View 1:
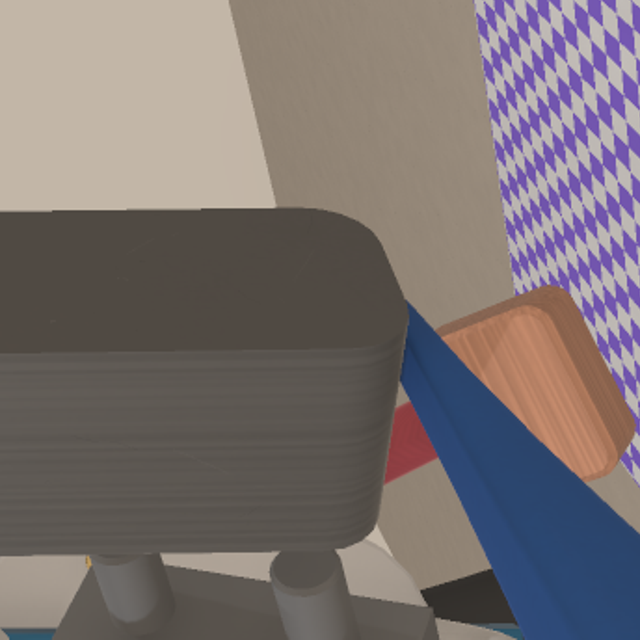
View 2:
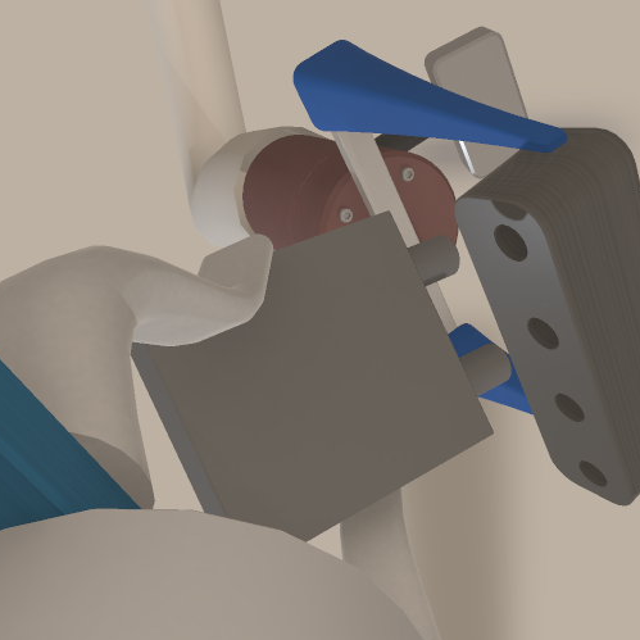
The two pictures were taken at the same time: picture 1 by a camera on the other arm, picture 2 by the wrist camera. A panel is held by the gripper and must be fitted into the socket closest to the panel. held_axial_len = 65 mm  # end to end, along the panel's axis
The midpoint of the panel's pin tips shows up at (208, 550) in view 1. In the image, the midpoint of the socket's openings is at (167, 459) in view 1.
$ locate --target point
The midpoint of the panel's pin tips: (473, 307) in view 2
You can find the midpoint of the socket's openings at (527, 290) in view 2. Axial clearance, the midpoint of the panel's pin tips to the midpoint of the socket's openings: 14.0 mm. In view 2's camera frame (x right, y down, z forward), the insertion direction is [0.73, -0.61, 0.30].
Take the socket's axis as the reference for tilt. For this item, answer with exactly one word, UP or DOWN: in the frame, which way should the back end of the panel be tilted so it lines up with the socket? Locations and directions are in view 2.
DOWN
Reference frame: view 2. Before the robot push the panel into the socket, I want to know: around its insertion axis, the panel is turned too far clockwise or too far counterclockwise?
Too far counterclockwise
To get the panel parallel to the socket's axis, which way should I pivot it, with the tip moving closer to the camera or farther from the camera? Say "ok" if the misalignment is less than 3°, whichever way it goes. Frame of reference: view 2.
Closer
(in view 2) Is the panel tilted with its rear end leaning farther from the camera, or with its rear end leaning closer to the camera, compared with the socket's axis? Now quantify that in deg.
10° closer
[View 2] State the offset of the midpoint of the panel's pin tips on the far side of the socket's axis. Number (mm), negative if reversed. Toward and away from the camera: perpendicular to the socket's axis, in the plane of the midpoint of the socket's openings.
-3
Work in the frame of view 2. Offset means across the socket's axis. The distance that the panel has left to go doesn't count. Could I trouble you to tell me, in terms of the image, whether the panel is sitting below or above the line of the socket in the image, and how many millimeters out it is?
Above, 5 mm
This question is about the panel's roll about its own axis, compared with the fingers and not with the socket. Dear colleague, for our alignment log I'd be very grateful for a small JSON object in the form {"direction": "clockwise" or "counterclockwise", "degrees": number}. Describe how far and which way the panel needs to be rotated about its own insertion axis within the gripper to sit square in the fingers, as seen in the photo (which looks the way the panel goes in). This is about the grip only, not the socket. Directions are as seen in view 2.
{"direction": "clockwise", "degrees": 29}
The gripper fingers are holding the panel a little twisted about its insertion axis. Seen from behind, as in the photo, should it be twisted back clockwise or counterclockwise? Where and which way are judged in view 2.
Clockwise
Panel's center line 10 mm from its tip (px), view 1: (226, 607)
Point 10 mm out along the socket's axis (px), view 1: (163, 523)
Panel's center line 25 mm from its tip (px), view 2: (375, 353)
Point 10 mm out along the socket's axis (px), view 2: (496, 317)
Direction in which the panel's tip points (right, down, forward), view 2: [0.81, -0.38, 0.44]
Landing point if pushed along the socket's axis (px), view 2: (518, 269)
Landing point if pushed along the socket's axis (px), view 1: (216, 461)
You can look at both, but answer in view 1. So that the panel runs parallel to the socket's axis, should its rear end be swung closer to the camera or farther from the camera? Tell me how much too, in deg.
3° closer
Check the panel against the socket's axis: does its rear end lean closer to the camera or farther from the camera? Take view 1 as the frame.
Farther
